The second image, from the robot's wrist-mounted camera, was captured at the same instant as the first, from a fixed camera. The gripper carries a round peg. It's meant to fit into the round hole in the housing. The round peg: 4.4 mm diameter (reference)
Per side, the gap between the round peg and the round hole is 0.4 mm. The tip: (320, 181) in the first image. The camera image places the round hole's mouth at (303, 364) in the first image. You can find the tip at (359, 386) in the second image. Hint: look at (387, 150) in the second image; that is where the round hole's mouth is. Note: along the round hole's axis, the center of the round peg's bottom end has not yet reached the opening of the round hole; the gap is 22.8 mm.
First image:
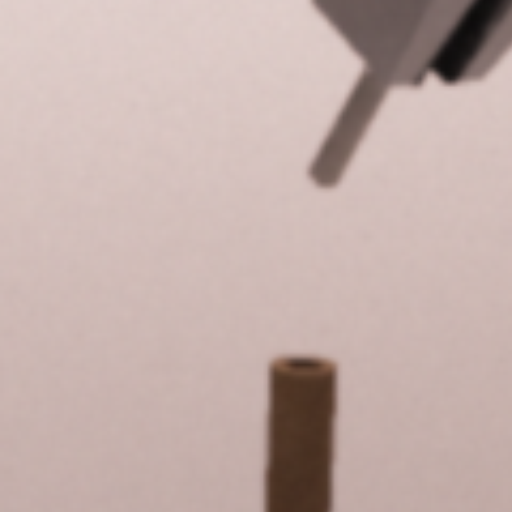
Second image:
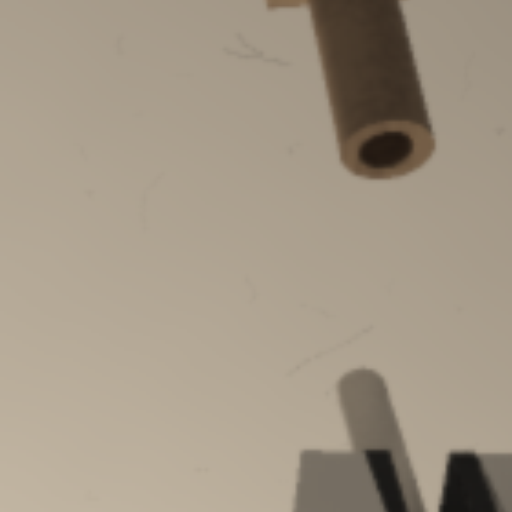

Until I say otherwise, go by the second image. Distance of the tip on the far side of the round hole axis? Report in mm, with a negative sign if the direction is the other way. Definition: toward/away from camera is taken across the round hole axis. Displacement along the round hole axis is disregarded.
2.2
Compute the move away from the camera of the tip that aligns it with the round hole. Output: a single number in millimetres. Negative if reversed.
-2.2
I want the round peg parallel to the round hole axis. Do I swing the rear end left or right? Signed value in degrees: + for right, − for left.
-5
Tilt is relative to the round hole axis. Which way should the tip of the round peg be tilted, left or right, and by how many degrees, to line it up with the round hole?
Right, 5 degrees
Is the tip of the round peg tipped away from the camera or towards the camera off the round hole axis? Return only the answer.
Away
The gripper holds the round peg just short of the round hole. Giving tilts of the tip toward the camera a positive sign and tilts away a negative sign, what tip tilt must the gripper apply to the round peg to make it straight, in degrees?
+29°
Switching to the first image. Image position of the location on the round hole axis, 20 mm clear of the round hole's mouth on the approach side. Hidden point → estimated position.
(310, 213)
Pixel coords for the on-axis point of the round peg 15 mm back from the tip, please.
(370, 91)
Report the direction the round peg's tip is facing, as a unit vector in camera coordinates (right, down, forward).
[-0.45, 0.69, 0.56]
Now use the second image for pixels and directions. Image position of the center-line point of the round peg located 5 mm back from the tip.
(369, 417)
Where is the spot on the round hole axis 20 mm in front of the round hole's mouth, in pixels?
(426, 333)
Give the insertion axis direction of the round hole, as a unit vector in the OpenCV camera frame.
[-0.07, -0.93, 0.37]
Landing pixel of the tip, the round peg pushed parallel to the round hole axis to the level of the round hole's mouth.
(322, 177)
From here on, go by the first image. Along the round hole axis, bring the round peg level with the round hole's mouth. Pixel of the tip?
(313, 351)
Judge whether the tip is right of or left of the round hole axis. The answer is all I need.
Right
